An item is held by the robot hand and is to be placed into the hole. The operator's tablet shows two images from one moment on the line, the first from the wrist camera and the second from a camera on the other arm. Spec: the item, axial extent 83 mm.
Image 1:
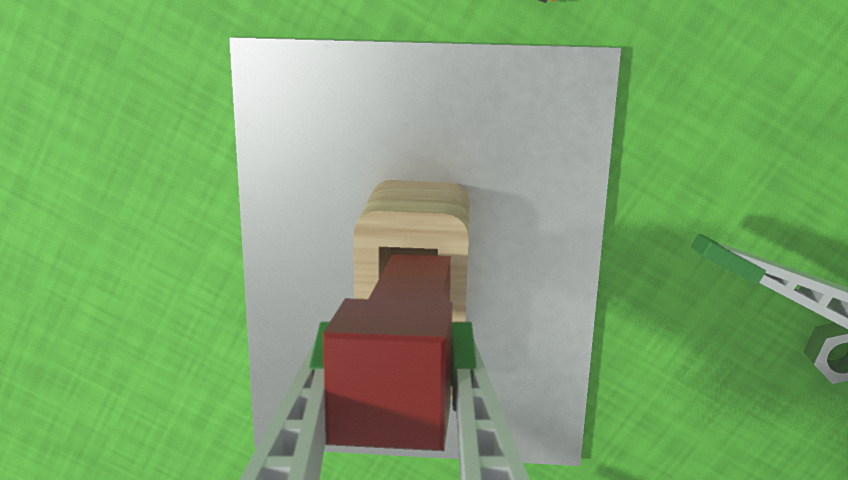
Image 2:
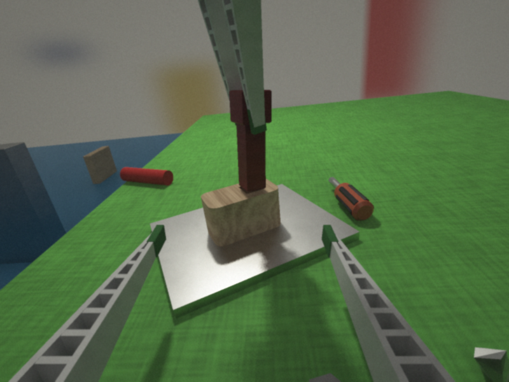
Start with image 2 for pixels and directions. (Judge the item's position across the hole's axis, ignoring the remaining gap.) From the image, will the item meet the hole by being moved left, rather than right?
Yes
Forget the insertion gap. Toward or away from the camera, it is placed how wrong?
Too much toward the camera
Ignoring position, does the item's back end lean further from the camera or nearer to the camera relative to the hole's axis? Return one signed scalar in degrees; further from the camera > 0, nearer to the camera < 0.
+3.6
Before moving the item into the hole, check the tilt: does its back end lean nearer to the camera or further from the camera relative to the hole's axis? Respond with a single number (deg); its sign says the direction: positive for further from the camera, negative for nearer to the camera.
+3.6
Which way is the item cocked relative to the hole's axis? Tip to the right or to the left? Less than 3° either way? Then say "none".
Left
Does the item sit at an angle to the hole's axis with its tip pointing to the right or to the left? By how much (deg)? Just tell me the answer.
Left, 5.0°
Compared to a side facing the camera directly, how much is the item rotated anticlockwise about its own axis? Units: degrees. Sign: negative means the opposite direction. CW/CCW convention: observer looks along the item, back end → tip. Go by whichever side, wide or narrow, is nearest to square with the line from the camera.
+25.7
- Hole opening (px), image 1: [407, 275]
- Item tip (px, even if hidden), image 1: [421, 282]
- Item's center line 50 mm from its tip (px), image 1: [402, 338]
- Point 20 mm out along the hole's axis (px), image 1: [401, 300]
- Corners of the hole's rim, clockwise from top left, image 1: [378, 246], [438, 248], [436, 303], [378, 301]
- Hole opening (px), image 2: [251, 187]
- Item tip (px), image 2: [252, 187]
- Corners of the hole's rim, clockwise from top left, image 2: [238, 187], [256, 182], [265, 188], [246, 194]
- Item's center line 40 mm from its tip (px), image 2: [251, 143]
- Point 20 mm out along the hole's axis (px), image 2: [249, 167]
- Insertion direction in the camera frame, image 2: [0.10, 0.90, 0.42]
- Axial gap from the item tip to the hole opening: 2.7 mm
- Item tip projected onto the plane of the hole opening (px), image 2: [252, 189]
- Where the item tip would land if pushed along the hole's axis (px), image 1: [422, 279]
